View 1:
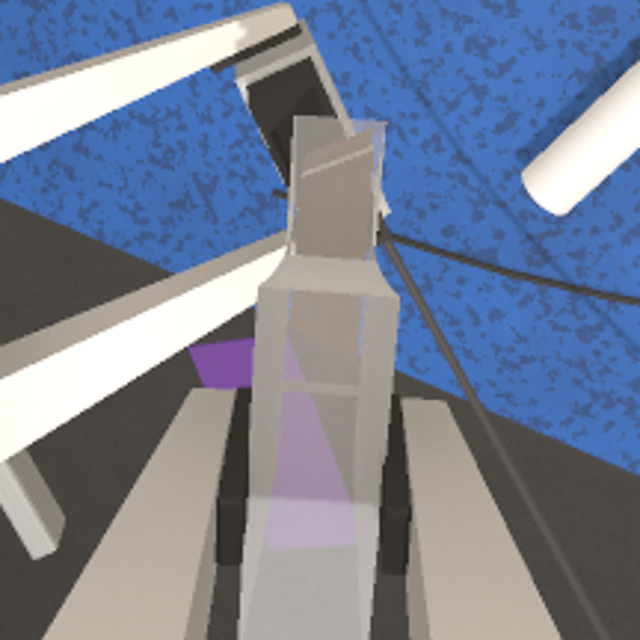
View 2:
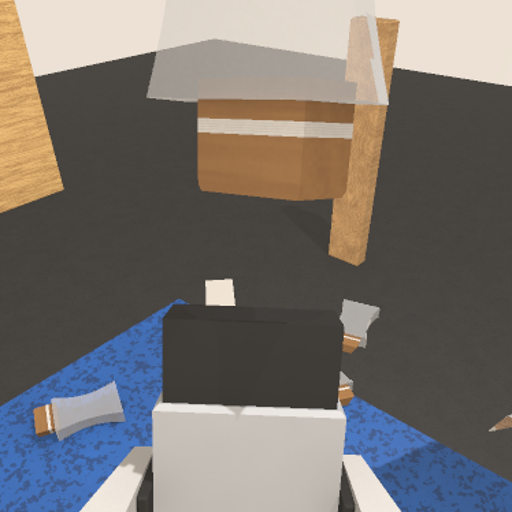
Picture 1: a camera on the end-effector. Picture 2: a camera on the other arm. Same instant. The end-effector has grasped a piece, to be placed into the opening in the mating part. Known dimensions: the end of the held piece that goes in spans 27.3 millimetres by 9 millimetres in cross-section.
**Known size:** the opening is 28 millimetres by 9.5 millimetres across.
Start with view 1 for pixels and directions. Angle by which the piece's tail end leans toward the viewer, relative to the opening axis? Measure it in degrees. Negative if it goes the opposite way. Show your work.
Tip at [332, 215]
50 mm back along its center line: [320, 398]
If it were straight, that would be at [375, 378]
The difference has a component of 7.4 px away from the viewer
At about 9.29 px/mm, that's 7.4 / 9.29 = 0.8 mm
Its tail end leans asin(0.8 / 50) = 1° that way, so its tip points toward the viewer
So: -1

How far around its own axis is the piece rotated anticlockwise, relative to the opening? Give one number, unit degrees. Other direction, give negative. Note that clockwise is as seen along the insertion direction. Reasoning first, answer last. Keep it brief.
Across its tip, its midline runs from [302, 213] to [362, 218]
Matched to the opening, that would run from [305, 226] to [360, 204]
So it's rolled about 28° clockwise
So: -28

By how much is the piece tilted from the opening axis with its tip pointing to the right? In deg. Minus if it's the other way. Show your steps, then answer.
Tip at [332, 215]
50 mm back along its center line: [320, 398]
If it were straight, that would be at [375, 378]
The difference has a component of 58.3 px to the left
At about 10.16 px/mm, that's 58.3 / 10.16 = 5.7 mm
Its tail end leans asin(5.7 / 50) = 7° that way, so its tip points to the right
So: 7

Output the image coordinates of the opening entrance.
[321, 173]

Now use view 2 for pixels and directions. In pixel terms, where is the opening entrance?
[253, 314]

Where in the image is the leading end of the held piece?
[259, 193]

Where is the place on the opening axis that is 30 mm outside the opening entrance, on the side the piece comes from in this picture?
[261, 136]

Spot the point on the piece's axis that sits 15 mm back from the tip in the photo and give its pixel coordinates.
[263, 95]

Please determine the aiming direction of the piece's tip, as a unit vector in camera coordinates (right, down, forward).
[-0.04, 0.93, 0.37]

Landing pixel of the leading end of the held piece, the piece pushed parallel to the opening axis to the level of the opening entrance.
[254, 314]

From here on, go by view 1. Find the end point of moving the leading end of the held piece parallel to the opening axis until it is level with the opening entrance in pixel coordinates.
[321, 174]
